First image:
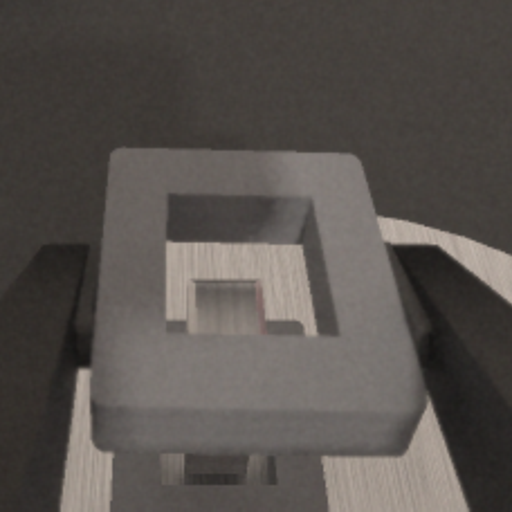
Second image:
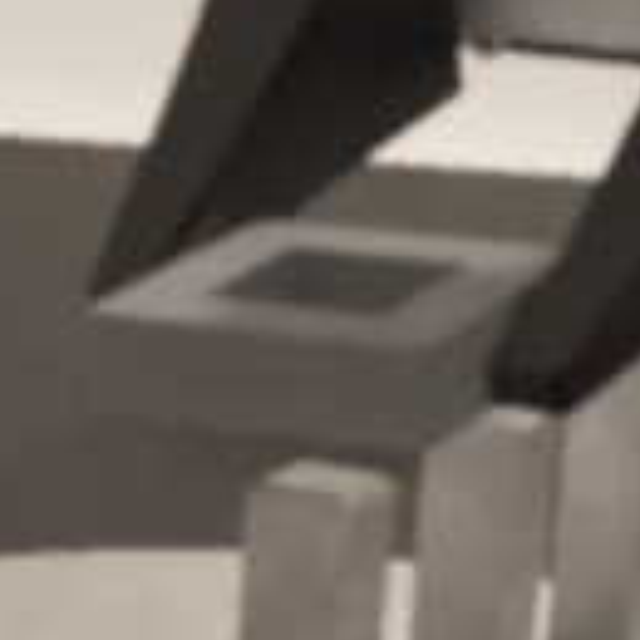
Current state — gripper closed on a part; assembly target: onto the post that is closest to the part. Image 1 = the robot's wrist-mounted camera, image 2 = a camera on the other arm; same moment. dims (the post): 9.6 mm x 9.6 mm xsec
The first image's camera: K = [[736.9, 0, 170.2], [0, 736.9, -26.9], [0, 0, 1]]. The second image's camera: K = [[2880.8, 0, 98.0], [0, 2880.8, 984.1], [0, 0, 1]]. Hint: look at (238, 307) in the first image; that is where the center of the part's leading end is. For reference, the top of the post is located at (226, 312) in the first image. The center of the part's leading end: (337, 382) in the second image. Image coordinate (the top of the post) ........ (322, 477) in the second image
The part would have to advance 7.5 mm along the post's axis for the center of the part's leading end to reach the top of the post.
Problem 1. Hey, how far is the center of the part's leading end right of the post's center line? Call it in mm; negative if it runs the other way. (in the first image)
+1.3
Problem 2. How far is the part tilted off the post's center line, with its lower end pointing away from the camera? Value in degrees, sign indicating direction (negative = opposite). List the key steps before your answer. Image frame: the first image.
Lower end at (238, 307)
10 mm back along its center line: (247, 251)
If it were straight, that would be at (244, 261)
The difference has a component of 10.3 px farther from the camera
At about 8.74 px/mm, that's 10.3 / 8.74 = 1.2 mm
Its top leans asin(1.2 / 10) = 7° that way, so its lower end points closer to the camera
Final answer: -7
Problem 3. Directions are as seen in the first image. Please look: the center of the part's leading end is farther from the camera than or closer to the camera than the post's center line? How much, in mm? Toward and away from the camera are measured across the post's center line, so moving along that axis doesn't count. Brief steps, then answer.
The first image: lower end at (238, 307), post at (226, 312)
The second image: lower end at (337, 382), post at (322, 477)
Let g be the gap along the axis, d the offset away from the first image's camera, and s the offset to the right in the first image
s ≈ 1.3 mm
In the first image it looks 0.7 mm out along the axis: 0.44 g + 0.9 d - 0.01 s = 0.7
In the second image it looks 8.1 mm out along the axis: 0.97 g - 0.2 d + 0.14 s = 8.1
Solving: g = 7.6 mm, d = -2.9 mm
Final answer: closer, 2.9 mm
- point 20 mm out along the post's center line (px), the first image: (236, 222)
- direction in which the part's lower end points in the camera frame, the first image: [-0.04, 0.84, 0.55]
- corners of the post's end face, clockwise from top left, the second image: (263, 478), (303, 461), (382, 475), (343, 493)
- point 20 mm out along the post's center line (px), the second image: (340, 240)
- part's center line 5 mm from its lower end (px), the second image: (336, 324)
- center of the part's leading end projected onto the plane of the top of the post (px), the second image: (330, 468)
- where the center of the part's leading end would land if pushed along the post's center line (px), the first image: (234, 337)
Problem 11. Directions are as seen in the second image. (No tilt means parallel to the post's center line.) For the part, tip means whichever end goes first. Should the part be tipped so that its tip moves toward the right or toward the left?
Its tip should move toward the left.
